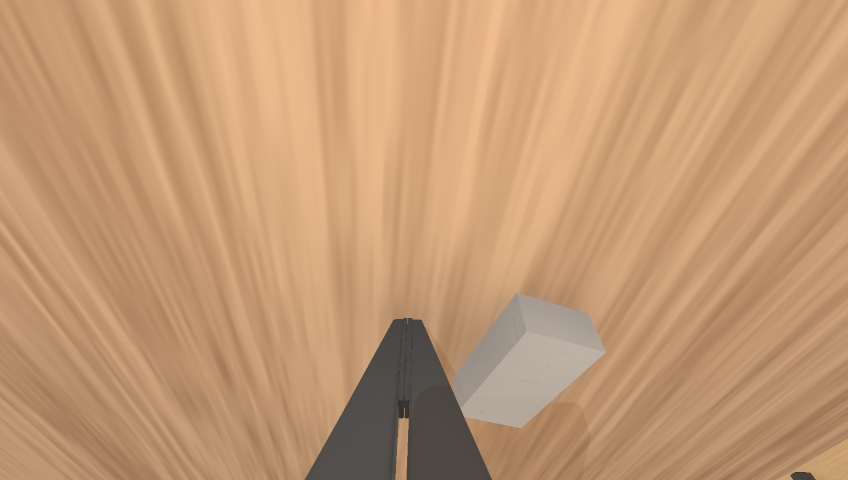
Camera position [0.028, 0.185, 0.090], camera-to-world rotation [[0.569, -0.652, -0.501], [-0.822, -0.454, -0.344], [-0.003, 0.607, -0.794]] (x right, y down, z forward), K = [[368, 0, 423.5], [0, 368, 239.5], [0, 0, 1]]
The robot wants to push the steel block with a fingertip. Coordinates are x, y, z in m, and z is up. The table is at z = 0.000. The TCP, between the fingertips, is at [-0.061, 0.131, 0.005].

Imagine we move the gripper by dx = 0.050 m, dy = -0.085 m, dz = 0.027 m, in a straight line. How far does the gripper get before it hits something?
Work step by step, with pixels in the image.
Path of the gripper's tip: [407, 327] to [723, 413]
Height above the table: 0.005 m to 0.032 m
After 0.025 m, a finger hits the steel block at [495, 368].
Answer: About 0.025 m

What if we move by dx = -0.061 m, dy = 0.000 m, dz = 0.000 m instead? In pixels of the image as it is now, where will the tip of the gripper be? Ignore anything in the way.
[331, 401]

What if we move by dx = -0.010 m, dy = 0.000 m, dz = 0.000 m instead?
[392, 341]

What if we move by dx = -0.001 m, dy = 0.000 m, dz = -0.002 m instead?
[407, 324]

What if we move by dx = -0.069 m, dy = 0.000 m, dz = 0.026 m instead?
[309, 473]

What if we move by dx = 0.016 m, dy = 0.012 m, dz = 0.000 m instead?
[405, 287]

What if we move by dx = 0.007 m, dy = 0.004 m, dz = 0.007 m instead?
[406, 328]
